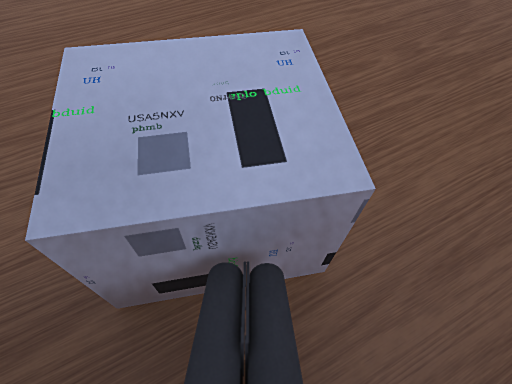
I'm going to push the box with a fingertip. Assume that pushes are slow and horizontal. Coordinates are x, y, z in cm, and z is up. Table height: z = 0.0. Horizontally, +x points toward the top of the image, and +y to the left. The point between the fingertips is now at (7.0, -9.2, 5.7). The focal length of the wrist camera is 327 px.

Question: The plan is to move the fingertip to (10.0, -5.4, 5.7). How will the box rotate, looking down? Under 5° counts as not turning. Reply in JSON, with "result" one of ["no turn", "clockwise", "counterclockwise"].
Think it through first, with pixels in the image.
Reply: The push goes from (246, 285) to (159, 216).
In the image, it goes mostly left.
The center of mass is at (208, 171). Projected to the push's height, it's at (205, 155).
The push's line passes below the center of mass.
Pushing left, below the center of mass, turns it clockwise.
Answer: {"result": "clockwise"}
